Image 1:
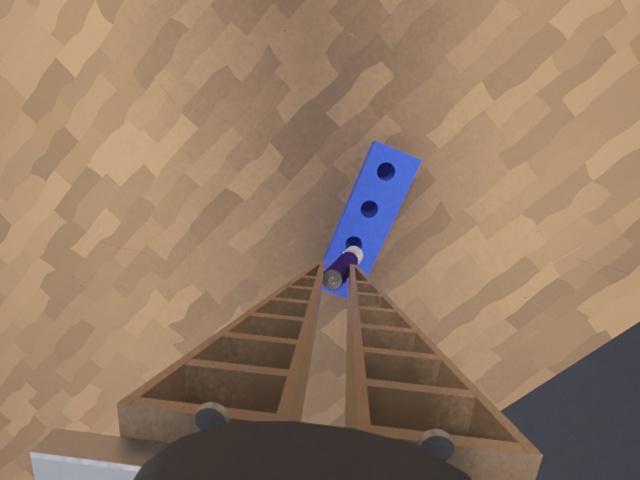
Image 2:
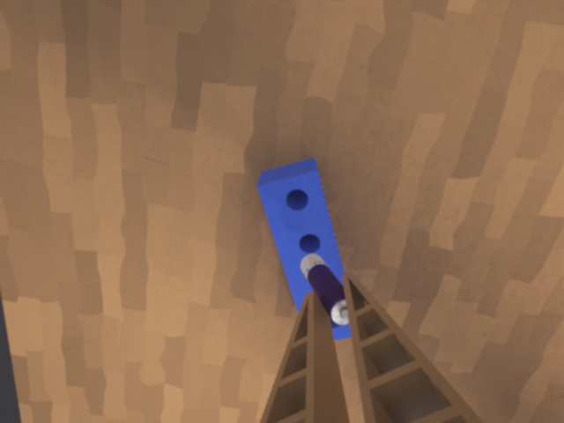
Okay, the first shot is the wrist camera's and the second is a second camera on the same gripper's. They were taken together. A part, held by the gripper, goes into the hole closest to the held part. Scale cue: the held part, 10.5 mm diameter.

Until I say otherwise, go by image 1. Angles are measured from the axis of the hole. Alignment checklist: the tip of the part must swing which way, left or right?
left

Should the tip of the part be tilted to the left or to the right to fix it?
The tip should be tilted to the left.

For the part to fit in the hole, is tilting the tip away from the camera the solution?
No
